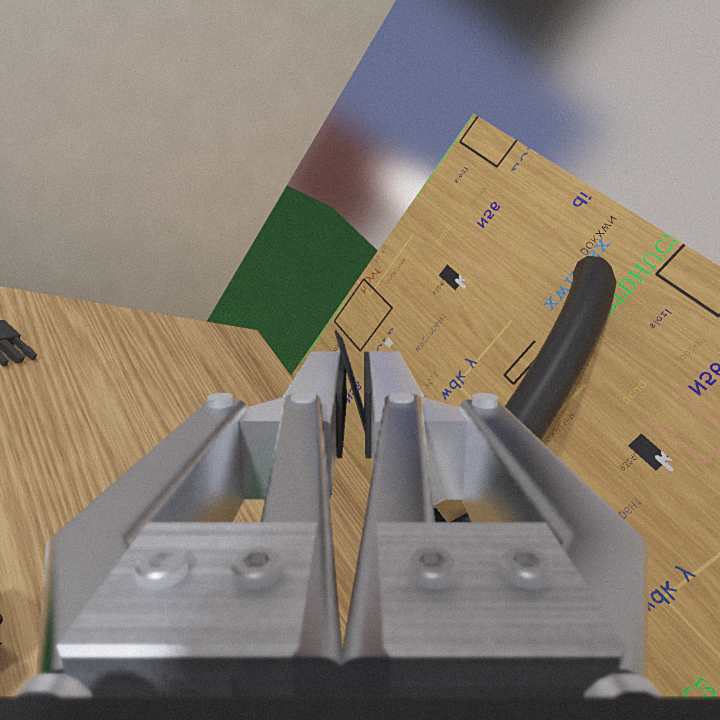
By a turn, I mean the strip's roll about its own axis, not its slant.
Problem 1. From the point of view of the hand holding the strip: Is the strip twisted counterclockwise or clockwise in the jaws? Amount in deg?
Counterclockwise, 16.7°
